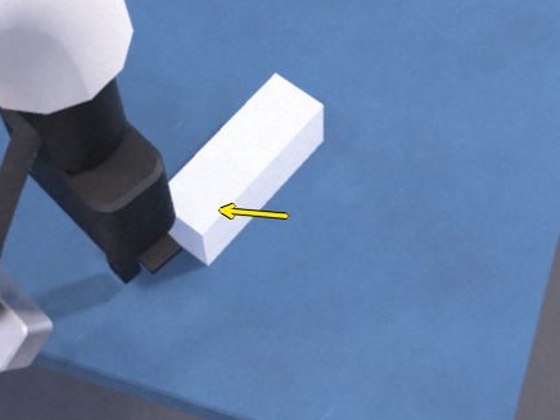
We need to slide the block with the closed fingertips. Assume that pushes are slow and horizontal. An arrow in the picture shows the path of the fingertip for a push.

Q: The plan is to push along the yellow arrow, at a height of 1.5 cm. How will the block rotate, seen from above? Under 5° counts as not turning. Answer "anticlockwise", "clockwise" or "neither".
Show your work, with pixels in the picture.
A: The push goes from (285, 215) to (222, 210).
In the picture, it goes mostly left.
The center of mass is at (242, 168). Projected to the push's height, it's at (243, 173).
The push's line passes below the center of mass.
Pushing left, below the center of mass, turns it clockwise.
Answer: clockwise
